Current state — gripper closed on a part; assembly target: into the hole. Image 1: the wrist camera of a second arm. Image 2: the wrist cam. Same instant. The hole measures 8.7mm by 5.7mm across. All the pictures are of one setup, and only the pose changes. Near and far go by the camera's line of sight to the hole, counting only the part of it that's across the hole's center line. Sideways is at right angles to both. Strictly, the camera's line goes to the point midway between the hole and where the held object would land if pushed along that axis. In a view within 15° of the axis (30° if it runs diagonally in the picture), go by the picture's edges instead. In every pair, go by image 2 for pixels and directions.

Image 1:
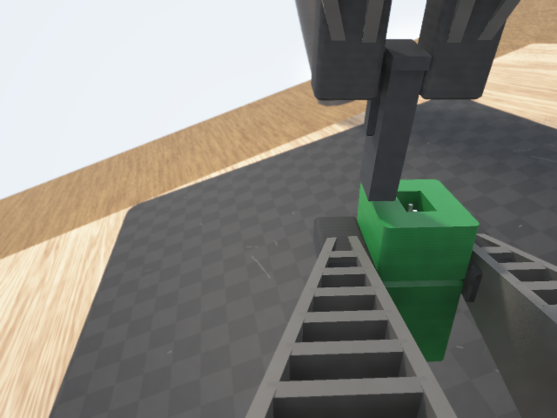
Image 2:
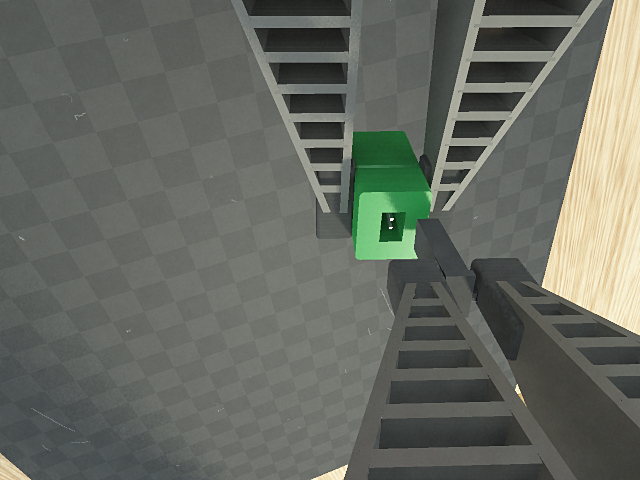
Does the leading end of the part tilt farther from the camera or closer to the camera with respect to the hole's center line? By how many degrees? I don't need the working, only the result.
Farther, 8.5°

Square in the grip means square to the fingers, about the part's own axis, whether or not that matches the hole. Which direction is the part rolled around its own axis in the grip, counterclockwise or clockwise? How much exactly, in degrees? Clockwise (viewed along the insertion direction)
0.0°

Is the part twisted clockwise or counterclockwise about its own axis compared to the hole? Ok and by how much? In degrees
0.0°

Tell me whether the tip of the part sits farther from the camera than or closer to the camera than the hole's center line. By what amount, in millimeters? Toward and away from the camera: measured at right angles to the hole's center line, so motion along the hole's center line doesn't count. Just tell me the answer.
Farther, 3 mm
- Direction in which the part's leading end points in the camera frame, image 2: [-0.03, -0.47, 0.88]

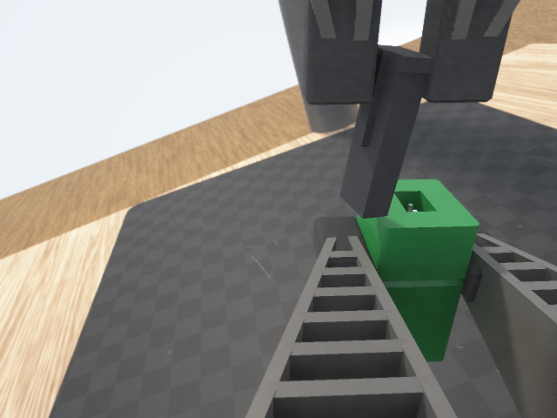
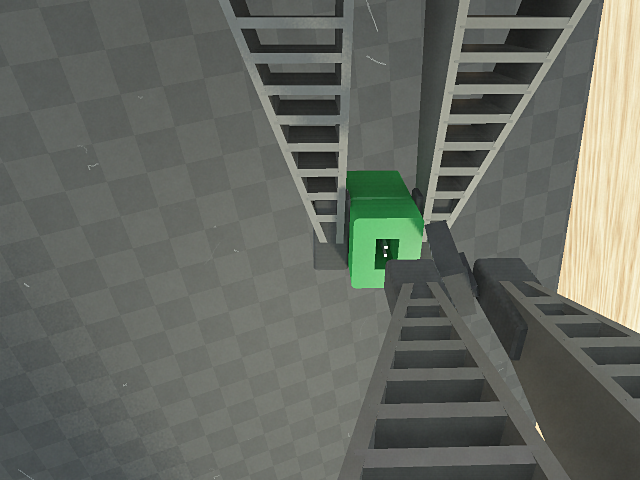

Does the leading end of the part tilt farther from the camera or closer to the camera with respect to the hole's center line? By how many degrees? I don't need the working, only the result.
Farther, 5.1°

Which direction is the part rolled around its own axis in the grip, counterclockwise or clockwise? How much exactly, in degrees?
Counterclockwise, 17.9°

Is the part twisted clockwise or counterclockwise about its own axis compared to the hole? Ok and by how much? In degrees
Counterclockwise, 18.1°

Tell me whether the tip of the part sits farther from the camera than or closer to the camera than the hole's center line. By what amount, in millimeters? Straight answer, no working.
Closer, 1 mm
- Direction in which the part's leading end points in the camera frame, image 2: [0.09, -0.44, 0.90]

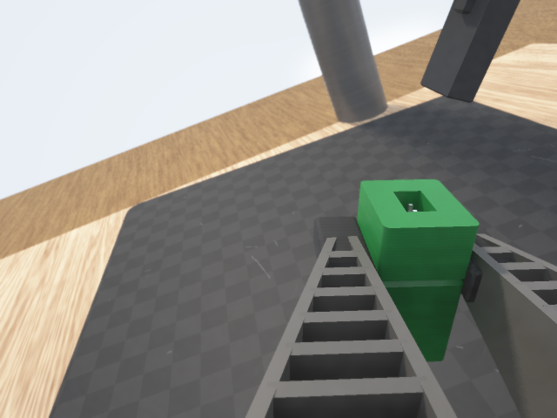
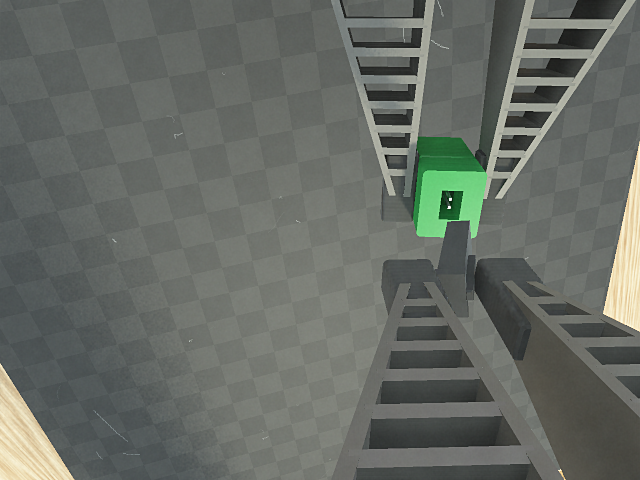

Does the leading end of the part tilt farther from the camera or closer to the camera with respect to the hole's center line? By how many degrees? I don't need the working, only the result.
Farther, 7.0°

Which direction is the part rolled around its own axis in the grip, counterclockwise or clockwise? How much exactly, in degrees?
Counterclockwise, 12.2°

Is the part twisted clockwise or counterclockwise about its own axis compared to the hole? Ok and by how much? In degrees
Counterclockwise, 12.2°

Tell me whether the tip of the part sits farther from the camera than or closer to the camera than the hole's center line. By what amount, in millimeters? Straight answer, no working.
Closer, 2 mm
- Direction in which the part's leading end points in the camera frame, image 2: [0.32, -0.44, 0.84]

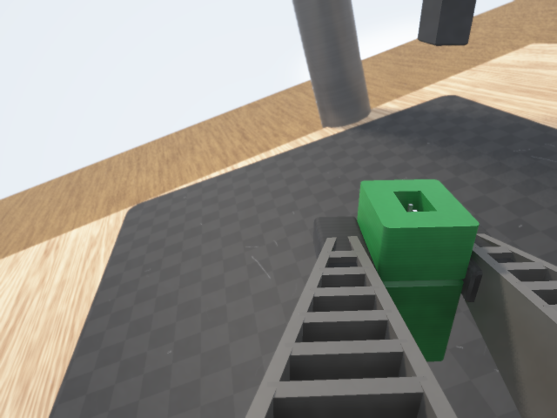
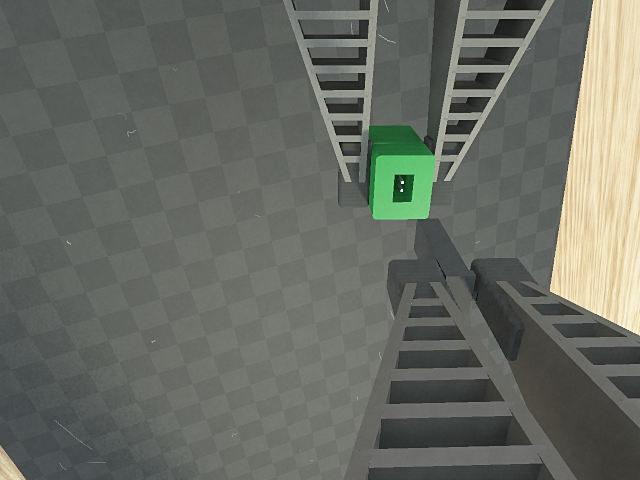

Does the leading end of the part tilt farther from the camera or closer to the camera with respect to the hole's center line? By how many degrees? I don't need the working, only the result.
0.0°

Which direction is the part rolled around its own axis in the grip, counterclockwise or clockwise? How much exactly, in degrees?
0.0°

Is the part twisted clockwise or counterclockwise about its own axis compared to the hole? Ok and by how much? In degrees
0.0°

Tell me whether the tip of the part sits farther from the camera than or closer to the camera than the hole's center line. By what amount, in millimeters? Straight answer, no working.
0 mm
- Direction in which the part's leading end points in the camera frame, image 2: [-0.03, -0.47, 0.88]

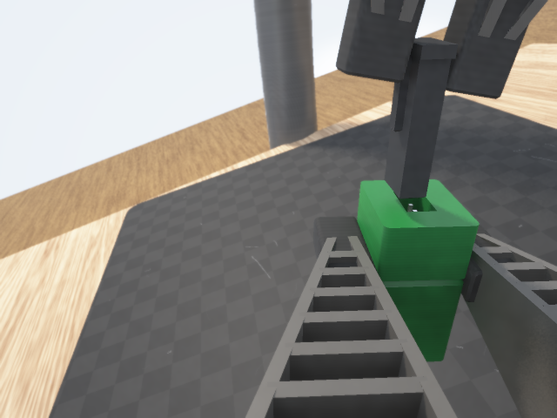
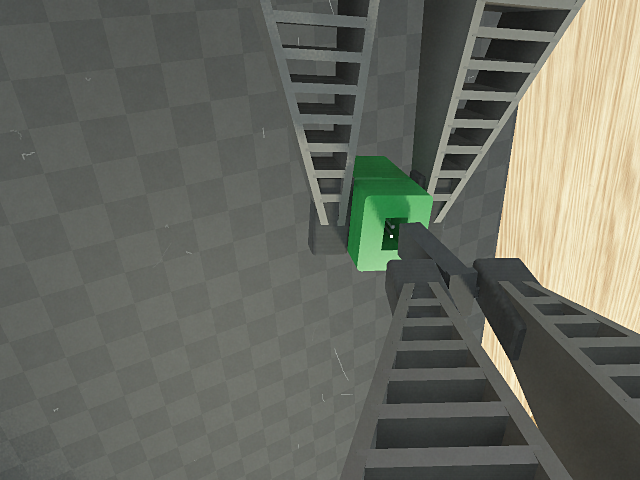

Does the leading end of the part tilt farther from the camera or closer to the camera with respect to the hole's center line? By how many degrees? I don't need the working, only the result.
Farther, 0.4°

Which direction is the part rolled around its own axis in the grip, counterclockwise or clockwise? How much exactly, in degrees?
Counterclockwise, 0.3°

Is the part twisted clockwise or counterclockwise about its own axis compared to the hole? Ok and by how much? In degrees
Counterclockwise, 4.3°
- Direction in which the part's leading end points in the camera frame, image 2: [-0.21, -0.42, 0.88]

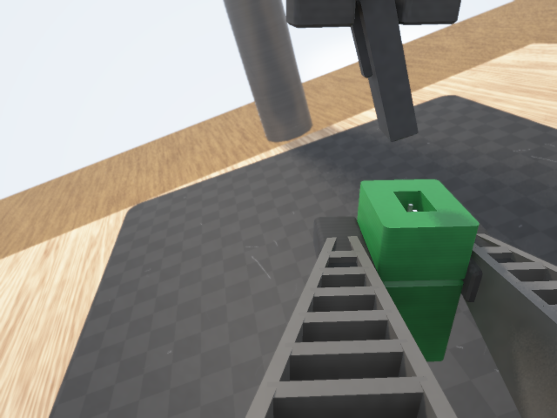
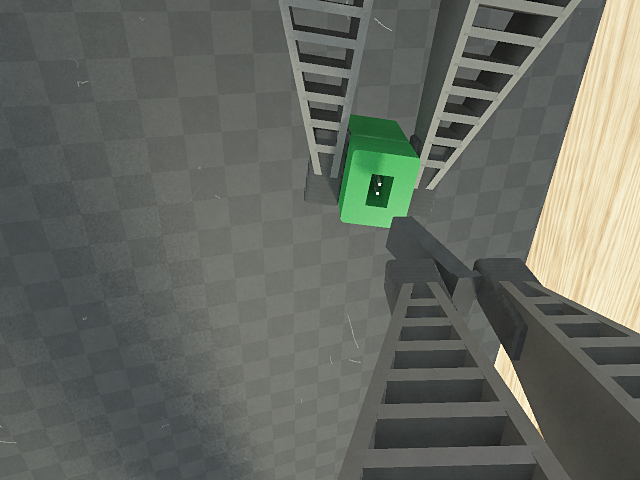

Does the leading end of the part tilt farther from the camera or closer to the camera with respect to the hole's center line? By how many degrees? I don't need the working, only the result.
Closer, 8.8°

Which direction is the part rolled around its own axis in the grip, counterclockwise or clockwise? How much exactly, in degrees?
Clockwise, 8.8°

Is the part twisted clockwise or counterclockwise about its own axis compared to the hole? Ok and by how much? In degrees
0.0°

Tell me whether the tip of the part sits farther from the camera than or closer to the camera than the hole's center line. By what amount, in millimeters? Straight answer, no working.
Farther, 5 mm
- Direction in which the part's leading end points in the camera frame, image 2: [-0.34, -0.50, 0.80]
